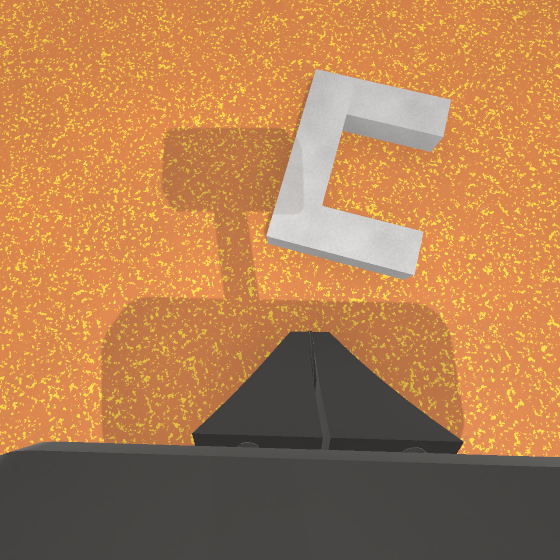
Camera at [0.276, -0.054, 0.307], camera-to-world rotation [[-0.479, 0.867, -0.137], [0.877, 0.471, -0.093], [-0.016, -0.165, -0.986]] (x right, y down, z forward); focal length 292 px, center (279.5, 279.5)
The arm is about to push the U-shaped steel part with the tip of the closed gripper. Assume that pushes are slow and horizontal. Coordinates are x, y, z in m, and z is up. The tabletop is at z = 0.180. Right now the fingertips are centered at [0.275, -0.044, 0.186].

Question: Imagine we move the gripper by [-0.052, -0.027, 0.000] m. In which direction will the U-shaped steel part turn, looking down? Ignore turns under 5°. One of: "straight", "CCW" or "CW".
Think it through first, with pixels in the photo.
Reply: The push goes from [309, 338] to [310, 202].
In the photo, it goes mostly up.
The center of mass is at [346, 169].
The push's line passes left of the center of mass.
Pushing up, left of the center of mass, turns it clockwise.
Answer: CW
